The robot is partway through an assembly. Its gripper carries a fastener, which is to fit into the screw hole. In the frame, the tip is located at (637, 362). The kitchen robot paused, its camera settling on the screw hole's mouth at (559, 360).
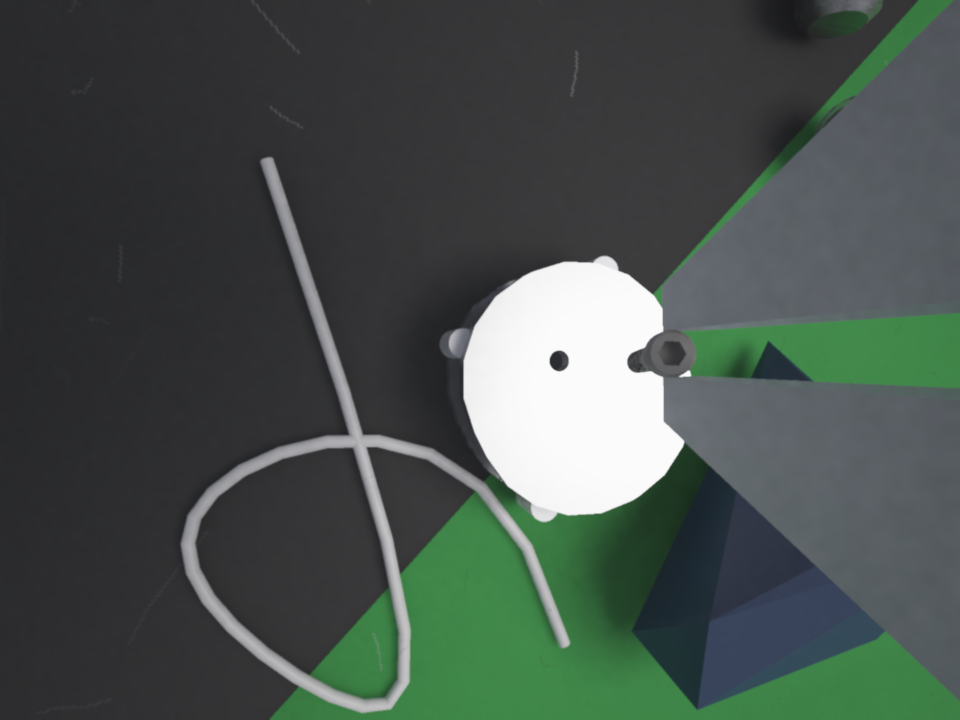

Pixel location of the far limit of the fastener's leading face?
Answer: (649, 362)
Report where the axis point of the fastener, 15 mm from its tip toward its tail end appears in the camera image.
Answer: (661, 356)
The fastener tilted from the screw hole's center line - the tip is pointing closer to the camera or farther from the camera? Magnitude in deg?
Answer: 18.2° farther
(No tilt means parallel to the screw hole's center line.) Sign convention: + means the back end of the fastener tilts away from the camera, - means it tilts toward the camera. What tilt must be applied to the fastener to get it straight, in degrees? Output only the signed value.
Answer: +18.2
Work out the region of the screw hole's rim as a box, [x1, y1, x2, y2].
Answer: [548, 349, 569, 371]
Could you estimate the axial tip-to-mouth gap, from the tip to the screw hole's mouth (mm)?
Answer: 25
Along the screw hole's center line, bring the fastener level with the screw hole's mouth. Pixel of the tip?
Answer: (567, 360)
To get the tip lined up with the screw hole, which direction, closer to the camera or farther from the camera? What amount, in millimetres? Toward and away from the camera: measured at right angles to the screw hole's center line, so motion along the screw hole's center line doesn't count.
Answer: 1 mm closer
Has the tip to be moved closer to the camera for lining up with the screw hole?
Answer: yes
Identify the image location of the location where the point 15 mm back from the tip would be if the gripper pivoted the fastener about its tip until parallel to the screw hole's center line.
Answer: (705, 363)
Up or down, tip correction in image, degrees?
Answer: Up 2.6°
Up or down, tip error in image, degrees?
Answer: Down 2.6°
